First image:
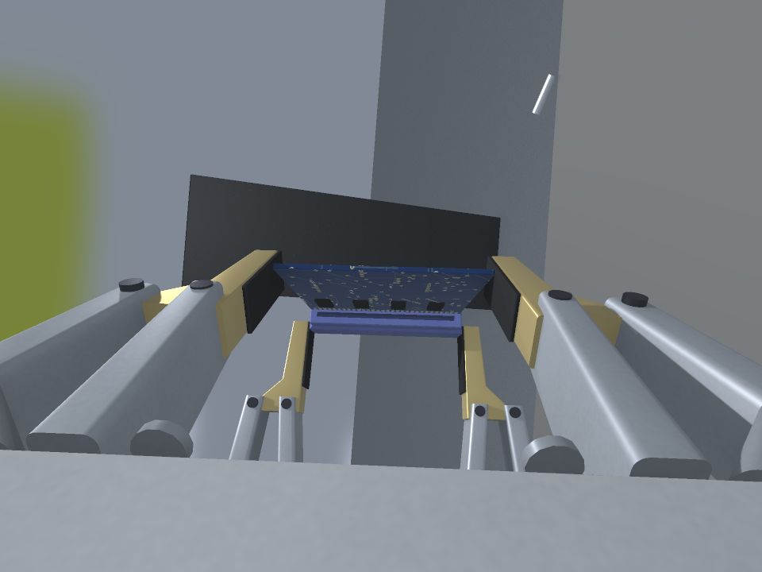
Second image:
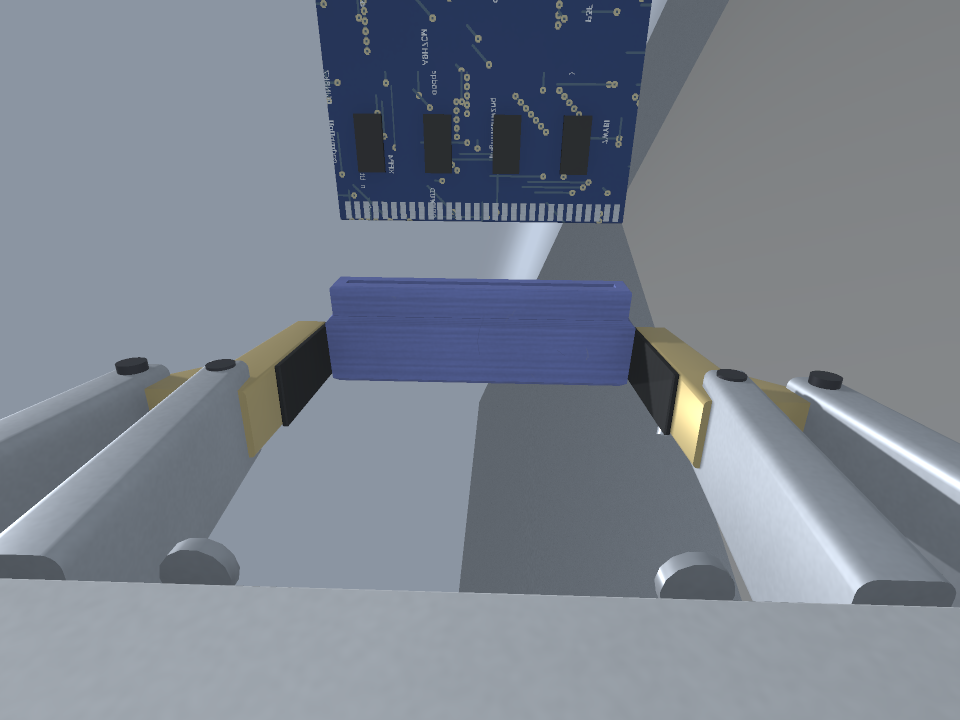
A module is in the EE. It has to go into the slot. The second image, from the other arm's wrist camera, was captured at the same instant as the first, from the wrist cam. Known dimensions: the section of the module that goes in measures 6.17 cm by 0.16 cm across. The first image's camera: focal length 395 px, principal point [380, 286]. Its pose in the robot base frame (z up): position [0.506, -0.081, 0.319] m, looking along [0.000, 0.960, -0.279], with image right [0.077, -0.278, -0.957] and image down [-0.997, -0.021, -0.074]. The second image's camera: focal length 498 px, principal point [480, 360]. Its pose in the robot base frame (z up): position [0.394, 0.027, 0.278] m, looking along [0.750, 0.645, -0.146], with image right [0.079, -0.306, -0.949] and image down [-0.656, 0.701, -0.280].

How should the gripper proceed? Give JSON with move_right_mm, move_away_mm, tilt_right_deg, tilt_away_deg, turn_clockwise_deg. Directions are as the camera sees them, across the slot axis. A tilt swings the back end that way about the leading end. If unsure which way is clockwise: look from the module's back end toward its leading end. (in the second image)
{"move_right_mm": 0.0, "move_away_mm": 0.0, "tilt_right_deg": 0, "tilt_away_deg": 0, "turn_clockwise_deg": 0}
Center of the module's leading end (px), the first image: [385, 309]
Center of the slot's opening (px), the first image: [385, 316]
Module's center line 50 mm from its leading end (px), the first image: [383, 275]
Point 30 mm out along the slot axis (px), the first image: [384, 301]
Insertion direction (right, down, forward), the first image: [0.02, 0.26, 0.97]
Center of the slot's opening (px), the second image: [480, 283]
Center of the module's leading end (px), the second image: [480, 221]
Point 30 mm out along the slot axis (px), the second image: [481, 143]
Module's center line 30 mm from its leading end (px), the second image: [482, 62]
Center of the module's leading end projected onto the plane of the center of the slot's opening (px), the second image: [480, 283]
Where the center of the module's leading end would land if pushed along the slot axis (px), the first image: [385, 316]
